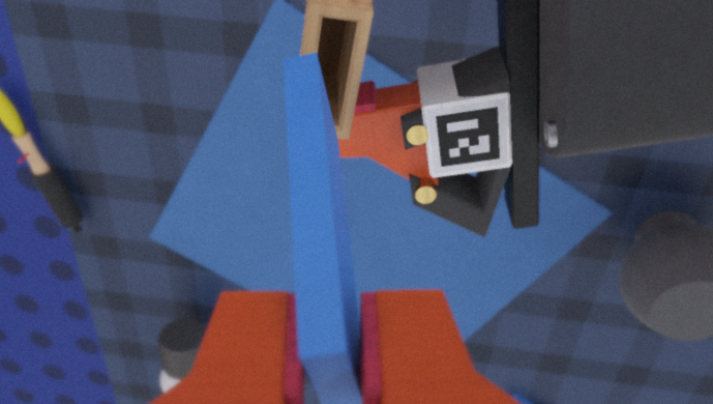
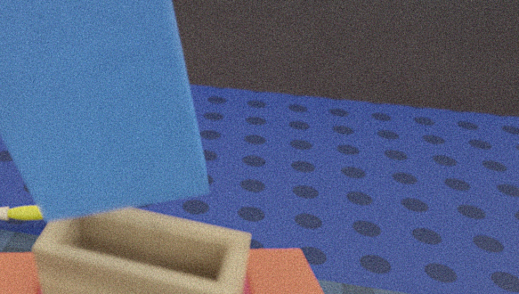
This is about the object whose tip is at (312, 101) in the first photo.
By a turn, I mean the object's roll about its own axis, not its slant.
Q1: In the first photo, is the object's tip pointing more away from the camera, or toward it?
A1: away

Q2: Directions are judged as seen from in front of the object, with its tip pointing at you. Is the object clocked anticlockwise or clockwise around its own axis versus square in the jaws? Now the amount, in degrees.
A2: clockwise, 10°

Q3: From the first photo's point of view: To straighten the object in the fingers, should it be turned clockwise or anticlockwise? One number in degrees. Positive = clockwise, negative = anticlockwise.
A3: 10

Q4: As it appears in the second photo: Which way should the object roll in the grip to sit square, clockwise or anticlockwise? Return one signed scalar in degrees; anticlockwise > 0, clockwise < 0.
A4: -10

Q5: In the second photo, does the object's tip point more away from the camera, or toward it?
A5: away

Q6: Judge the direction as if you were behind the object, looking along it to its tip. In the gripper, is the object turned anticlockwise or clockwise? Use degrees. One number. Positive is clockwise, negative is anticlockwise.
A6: -10
